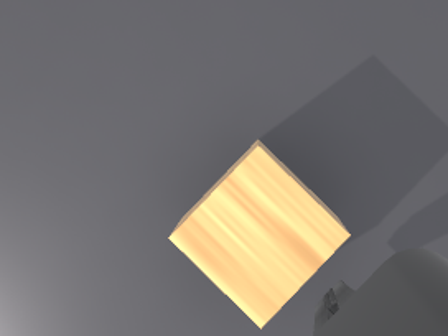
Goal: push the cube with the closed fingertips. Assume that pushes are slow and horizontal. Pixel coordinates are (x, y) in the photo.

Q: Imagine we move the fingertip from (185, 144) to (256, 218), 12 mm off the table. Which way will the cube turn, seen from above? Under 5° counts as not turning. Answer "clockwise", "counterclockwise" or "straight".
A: straight
